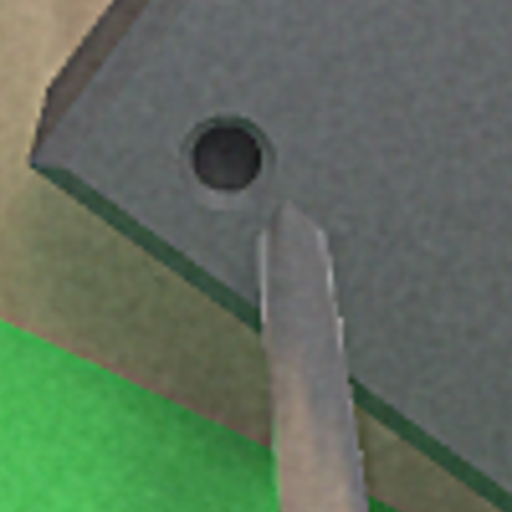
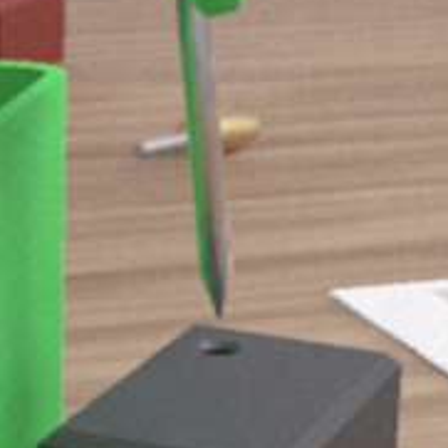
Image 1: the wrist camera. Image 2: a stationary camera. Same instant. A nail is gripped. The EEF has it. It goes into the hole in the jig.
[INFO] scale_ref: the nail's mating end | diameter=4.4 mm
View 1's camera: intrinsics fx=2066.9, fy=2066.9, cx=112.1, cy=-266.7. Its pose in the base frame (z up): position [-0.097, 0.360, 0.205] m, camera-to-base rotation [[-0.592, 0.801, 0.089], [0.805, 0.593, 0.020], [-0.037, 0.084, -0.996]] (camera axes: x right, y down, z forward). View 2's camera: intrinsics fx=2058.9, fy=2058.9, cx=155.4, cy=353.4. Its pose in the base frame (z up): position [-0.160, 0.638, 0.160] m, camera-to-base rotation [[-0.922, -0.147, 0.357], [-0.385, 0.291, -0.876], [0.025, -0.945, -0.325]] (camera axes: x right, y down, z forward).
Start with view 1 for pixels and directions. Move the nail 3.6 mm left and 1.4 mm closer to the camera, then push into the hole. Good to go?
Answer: No. Tilt the nail's rear end 7 deg closer to the camera, pivoting on its tip. Then make that move, and slide it straight in.
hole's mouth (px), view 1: (227, 163)
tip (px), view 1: (287, 204)
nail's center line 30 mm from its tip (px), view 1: (316, 458)
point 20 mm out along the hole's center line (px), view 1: (233, 264)
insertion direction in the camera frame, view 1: [0.04, -0.08, 1.00]
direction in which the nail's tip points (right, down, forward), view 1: [0.03, -0.20, 0.98]
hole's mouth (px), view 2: (217, 347)
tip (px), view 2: (219, 317)
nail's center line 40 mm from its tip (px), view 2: (194, 25)
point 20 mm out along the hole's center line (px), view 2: (222, 207)
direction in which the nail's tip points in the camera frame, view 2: [0.09, 0.93, 0.35]
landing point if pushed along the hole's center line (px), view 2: (218, 356)
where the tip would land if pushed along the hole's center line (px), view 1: (283, 177)
